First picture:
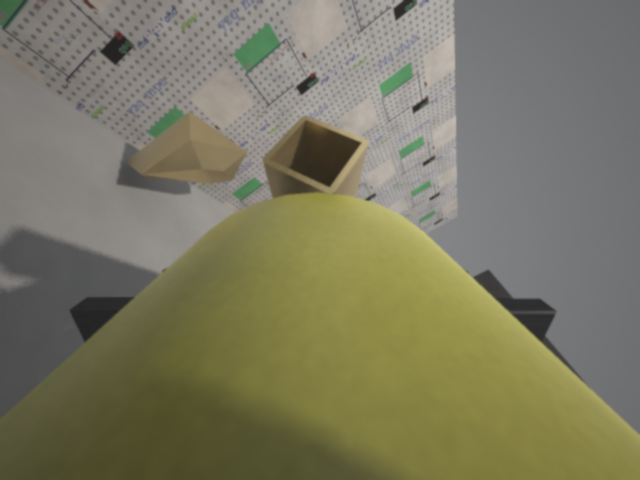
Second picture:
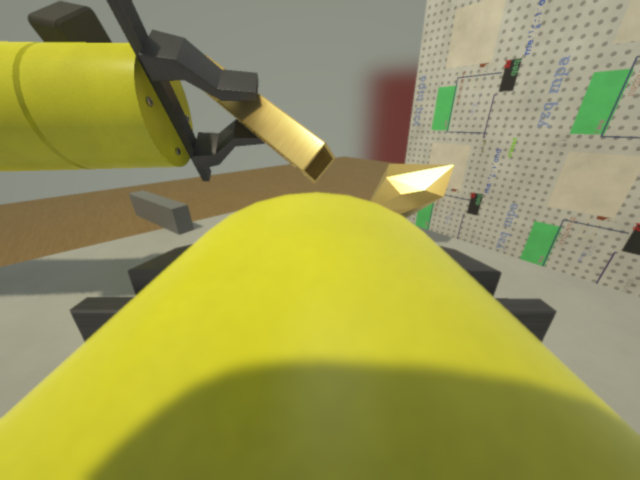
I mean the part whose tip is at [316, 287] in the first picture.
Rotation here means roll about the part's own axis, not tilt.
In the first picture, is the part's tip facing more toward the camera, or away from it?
Away
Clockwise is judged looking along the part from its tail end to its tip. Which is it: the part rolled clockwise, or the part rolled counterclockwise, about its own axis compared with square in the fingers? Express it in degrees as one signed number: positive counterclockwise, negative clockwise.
-30
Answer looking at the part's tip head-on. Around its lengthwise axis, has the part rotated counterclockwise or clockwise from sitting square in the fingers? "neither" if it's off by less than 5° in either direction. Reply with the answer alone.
Counterclockwise
